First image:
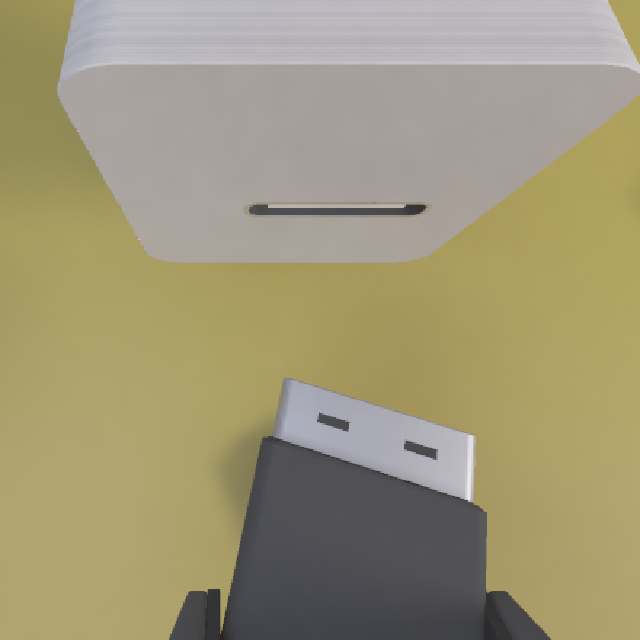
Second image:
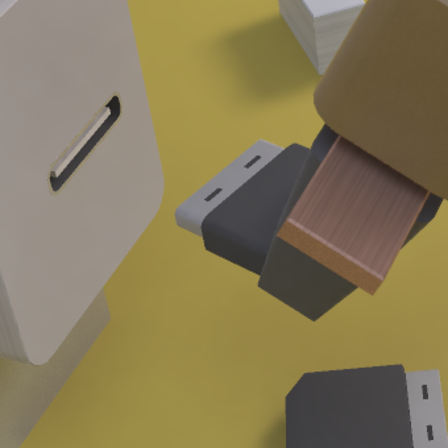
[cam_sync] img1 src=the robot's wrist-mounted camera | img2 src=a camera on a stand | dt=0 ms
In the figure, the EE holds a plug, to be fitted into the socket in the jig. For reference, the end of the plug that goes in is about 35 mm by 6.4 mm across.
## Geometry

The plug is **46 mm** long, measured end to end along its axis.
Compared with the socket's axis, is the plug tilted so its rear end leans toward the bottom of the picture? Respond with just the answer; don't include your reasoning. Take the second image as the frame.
yes
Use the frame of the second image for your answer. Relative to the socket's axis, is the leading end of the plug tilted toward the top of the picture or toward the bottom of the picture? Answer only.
up
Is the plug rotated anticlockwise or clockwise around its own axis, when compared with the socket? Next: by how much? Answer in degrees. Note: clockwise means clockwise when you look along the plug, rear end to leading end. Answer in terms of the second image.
0°
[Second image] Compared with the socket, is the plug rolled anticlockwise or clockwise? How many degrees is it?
0°
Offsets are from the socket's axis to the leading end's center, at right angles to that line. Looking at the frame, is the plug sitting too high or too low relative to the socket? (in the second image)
Too low
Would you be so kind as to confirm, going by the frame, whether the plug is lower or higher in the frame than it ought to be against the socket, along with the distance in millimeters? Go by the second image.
Lower, 3.5 mm
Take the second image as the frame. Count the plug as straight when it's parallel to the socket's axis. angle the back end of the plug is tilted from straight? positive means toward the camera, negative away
+12°
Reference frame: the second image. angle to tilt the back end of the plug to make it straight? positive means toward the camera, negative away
-12°
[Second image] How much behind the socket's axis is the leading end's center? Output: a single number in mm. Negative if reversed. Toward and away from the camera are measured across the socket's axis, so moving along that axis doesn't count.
10.6
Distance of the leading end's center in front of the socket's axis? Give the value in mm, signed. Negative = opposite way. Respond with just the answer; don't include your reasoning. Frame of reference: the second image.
-10.6
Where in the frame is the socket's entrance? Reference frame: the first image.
(336, 209)
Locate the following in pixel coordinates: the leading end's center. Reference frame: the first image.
(375, 405)
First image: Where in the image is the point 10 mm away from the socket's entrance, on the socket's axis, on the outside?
(342, 259)
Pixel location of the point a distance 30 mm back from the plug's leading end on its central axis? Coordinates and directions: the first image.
(350, 616)
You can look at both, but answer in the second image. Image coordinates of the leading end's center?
(220, 181)
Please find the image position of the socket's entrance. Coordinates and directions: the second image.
(86, 142)
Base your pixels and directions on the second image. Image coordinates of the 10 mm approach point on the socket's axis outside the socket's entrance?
(120, 148)
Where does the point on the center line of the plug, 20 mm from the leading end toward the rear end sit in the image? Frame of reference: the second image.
(281, 208)
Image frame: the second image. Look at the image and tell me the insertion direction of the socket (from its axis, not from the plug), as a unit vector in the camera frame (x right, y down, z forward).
[-0.92, -0.16, 0.35]
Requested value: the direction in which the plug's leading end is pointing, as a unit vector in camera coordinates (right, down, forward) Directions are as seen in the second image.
[-0.79, -0.32, 0.53]
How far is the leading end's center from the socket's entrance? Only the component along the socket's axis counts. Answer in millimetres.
34.5 mm
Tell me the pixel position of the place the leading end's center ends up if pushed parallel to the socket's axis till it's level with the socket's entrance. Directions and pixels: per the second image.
(103, 159)
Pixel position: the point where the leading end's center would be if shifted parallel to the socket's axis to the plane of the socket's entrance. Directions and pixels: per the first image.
(353, 224)
